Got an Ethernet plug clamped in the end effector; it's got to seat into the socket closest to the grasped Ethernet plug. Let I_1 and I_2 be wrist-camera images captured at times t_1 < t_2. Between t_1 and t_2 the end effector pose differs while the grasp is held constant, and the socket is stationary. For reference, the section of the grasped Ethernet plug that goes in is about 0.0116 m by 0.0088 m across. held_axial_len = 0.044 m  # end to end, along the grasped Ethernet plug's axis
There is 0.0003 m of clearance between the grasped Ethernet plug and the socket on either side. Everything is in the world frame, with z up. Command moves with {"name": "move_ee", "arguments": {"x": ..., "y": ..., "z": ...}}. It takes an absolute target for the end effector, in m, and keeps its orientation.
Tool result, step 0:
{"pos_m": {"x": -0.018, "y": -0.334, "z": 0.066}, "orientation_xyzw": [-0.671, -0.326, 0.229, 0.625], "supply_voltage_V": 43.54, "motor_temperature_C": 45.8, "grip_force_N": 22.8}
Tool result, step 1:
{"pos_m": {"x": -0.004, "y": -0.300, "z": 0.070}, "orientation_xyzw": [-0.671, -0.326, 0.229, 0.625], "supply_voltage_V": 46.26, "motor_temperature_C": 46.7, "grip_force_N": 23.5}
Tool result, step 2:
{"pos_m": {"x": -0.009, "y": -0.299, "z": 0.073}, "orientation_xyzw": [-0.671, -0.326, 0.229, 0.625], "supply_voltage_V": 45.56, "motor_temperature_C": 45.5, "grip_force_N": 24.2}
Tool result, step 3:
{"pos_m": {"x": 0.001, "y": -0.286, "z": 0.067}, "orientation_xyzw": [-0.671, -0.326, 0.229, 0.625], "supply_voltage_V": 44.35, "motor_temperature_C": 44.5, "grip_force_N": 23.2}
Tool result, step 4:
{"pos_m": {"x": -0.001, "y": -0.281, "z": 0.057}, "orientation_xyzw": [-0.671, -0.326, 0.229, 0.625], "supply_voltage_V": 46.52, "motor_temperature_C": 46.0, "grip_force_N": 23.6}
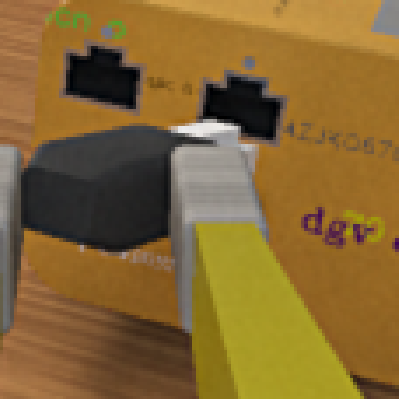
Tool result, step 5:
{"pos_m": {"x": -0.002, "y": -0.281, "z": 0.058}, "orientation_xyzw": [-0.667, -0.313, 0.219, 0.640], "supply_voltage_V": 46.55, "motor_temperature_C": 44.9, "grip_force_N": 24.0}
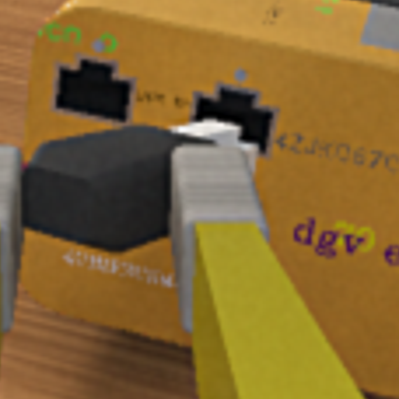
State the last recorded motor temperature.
44.9 C
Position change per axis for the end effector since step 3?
{"x": -0.003, "y": 0.005, "z": -0.009}
